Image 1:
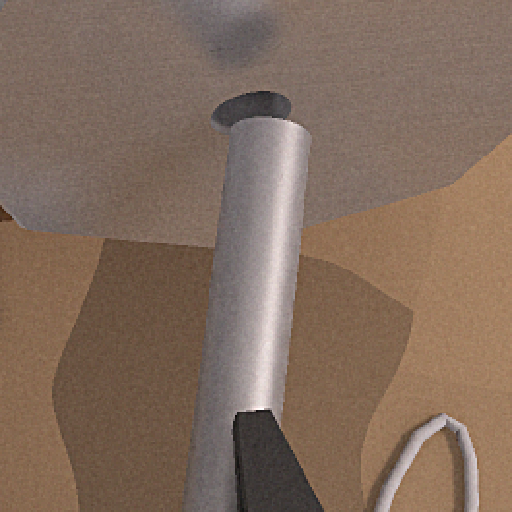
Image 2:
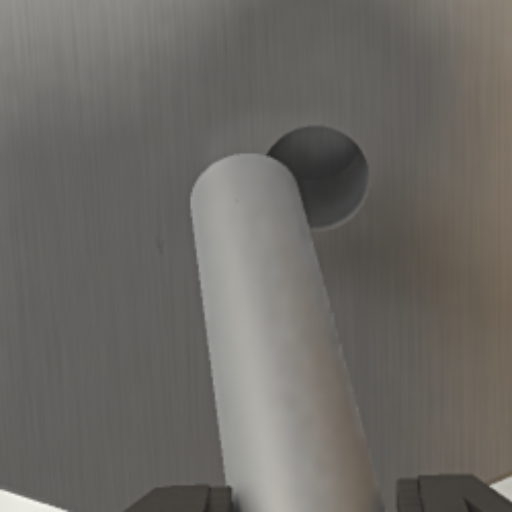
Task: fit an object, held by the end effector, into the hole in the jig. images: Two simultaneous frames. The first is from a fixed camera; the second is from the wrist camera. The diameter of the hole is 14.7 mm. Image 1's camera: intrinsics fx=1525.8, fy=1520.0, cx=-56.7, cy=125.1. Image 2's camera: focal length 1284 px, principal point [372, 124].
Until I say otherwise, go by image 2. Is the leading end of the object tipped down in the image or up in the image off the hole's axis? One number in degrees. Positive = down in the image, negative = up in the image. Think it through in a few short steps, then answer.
Leading end at [245, 200]
50 mm back along its center line: [301, 484]
If it were straight, that would be at [214, 349]
The difference has a component of 149.2 px down in the image
At about 10.35 px/mm, that's 149.2 / 10.35 = 14.4 mm
Its rear end leans asin(14.4 / 50) = 17° that way, so its leading end points up in the image
Final answer: -17
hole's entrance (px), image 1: [250, 114]
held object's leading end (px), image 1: [270, 134]
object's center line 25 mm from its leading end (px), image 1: [254, 270]
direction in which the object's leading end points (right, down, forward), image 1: [0.19, -0.89, 0.40]
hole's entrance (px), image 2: [315, 179]
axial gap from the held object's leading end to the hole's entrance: 10.2 mm
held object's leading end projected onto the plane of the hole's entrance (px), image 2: [249, 180]
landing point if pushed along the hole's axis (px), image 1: [258, 86]
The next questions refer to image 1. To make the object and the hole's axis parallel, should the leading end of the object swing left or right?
left
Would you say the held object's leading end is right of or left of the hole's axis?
right
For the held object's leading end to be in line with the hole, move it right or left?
left
